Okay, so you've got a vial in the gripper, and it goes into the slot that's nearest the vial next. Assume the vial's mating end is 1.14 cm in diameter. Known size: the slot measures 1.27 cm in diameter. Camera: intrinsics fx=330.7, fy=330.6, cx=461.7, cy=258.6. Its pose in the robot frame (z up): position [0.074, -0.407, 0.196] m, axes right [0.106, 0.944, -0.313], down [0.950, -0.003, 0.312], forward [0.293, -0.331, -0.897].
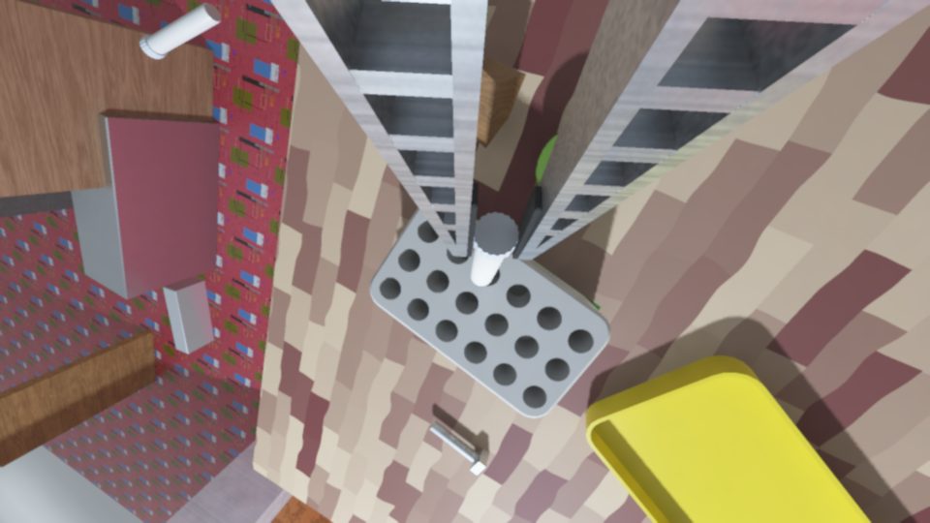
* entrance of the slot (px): [488, 274]
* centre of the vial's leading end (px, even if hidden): [481, 275]
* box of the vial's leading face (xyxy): [471, 265, 491, 285]
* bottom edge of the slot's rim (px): [487, 286]
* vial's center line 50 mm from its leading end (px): [490, 250]
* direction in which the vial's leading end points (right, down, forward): [-0.01, 0.23, 0.97]
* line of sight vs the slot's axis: 9°
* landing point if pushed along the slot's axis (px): [482, 274]
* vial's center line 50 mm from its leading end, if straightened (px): [467, 294]
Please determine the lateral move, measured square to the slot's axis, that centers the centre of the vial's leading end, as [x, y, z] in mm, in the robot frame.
[-0.2, 3.1, -0.6]
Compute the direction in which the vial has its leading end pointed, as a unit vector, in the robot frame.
[0.51, -0.33, -0.80]
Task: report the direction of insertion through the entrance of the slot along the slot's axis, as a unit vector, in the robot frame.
[0.22, -0.17, -0.96]
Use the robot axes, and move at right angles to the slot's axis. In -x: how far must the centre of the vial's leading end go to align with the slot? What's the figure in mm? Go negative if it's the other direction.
0
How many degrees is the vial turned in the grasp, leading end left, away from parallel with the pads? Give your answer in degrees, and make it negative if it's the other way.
0
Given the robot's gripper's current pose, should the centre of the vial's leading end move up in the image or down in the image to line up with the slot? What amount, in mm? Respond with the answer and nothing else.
0 mm
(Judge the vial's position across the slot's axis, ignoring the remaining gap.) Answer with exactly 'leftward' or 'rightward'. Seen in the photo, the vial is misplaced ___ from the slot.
leftward
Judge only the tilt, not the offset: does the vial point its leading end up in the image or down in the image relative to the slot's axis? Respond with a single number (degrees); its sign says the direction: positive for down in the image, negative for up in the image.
19
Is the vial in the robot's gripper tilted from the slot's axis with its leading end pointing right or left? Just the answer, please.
left
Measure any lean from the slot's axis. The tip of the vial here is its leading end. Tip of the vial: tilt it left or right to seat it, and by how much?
Right by 9°
